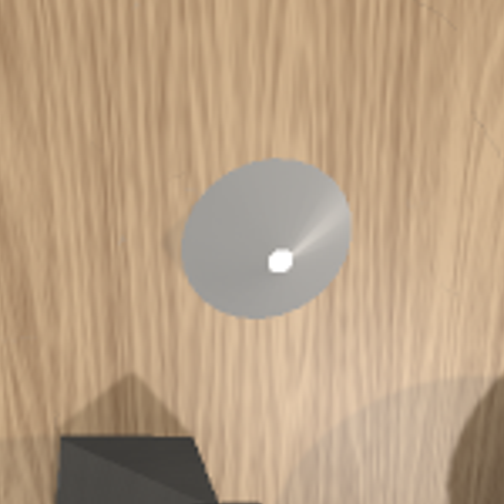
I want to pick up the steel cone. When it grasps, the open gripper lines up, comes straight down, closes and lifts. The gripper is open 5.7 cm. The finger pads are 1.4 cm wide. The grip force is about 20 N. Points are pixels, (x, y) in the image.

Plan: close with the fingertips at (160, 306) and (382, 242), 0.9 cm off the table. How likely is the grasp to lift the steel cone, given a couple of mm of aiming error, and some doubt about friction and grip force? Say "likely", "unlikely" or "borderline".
unlikely
